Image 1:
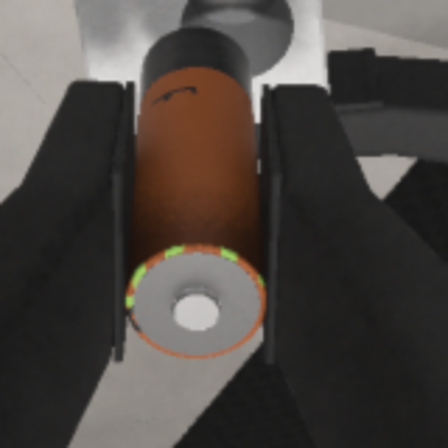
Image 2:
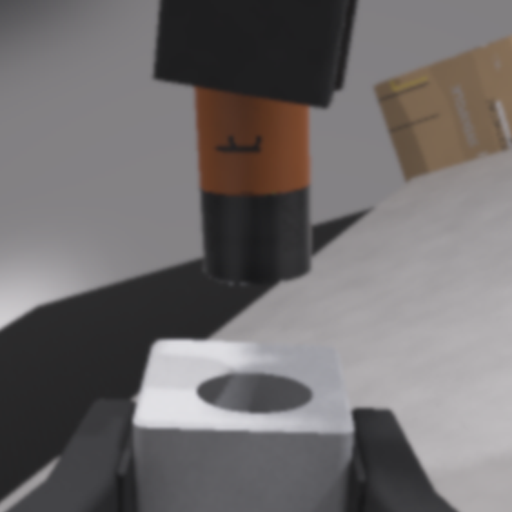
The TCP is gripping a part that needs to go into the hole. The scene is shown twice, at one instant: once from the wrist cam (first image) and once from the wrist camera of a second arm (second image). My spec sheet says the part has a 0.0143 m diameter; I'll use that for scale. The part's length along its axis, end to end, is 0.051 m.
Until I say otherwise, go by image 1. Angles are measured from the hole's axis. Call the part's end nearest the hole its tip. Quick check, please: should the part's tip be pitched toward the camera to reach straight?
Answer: No
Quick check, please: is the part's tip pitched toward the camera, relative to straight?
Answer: Yes
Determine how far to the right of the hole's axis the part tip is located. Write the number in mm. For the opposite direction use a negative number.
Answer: -5.8
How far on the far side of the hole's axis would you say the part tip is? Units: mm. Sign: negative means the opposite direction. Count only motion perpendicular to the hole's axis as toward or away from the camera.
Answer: +0.4
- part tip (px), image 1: (196, 75)
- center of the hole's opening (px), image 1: (237, 28)
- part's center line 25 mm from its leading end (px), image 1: (196, 176)
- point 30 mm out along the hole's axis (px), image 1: (245, 120)
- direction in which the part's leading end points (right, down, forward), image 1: [-0.04, -0.53, 0.85]
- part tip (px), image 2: (258, 272)
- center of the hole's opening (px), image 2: (254, 392)
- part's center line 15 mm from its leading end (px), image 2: (253, 156)
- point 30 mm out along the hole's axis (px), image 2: (262, 162)
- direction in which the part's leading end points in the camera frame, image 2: [0.03, 0.91, 0.41]
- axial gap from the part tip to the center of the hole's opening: 14.7 mm
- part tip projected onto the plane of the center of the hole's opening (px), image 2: (254, 377)
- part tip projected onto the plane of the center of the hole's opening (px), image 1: (195, 32)
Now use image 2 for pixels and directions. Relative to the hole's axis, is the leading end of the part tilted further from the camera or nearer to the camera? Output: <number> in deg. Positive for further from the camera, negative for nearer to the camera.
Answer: -1
